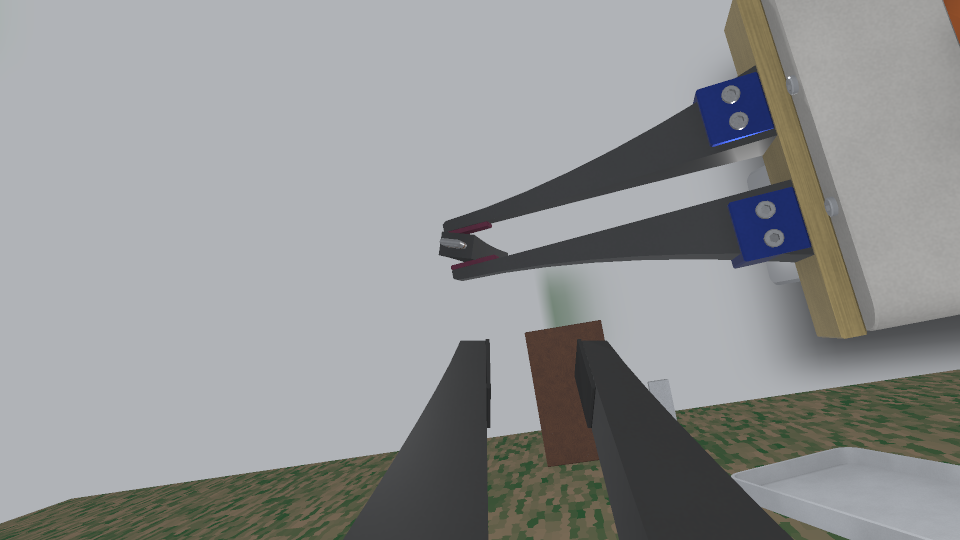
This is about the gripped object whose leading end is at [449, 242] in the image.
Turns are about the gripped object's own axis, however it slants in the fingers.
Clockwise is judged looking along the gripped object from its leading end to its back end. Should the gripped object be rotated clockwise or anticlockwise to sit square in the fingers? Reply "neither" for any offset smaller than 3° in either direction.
Anticlockwise
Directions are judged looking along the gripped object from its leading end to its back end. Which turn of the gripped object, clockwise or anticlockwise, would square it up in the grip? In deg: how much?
Anticlockwise, 20°
